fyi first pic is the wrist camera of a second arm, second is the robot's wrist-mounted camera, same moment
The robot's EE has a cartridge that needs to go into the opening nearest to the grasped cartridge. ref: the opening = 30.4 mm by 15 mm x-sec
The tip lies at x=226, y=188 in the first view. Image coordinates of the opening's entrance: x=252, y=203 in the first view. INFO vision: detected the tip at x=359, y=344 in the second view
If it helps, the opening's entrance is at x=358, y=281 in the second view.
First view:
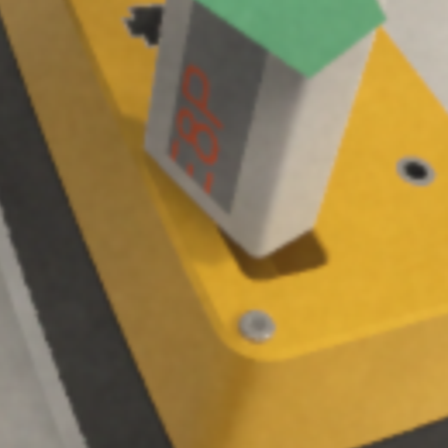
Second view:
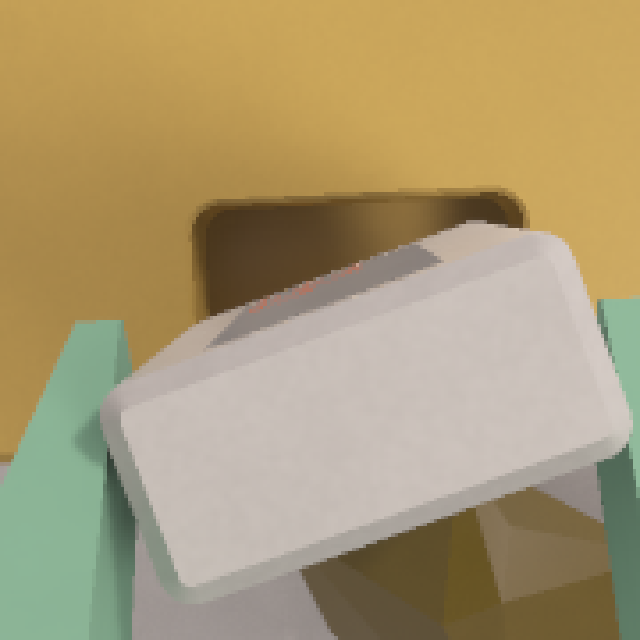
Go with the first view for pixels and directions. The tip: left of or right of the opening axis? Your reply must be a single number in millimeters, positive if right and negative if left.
-4.7
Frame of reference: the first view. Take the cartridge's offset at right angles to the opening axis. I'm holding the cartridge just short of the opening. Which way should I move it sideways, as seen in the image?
Right.
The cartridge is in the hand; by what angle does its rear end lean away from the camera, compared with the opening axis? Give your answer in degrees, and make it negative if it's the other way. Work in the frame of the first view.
-1
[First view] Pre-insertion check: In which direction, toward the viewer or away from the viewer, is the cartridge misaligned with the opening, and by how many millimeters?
Toward the viewer, 3.0 mm
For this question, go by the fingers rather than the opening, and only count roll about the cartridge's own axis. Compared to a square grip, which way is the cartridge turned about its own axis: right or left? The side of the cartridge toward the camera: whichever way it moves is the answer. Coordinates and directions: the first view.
Right
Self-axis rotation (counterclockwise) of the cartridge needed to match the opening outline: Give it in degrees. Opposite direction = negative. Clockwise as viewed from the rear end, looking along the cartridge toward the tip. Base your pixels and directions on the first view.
-18
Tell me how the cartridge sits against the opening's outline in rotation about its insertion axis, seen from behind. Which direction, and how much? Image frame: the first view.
Counterclockwise, 18 degrees
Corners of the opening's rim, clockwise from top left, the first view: x=178, y=146, x=256, y=134, x=332, y=262, x=248, y=282
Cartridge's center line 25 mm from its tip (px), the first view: x=253, y=70
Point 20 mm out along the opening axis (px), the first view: x=277, y=114
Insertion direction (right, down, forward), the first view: [-0.27, 0.76, 0.59]
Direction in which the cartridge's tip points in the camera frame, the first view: [-0.25, 0.76, 0.61]
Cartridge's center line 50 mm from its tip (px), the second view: x=362, y=404
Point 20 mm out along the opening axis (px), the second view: x=358, y=285
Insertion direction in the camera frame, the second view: [0.06, -0.05, 1.00]
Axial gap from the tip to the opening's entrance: 4.7 mm
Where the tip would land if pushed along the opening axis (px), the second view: x=358, y=342
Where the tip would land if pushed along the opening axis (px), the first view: x=221, y=208
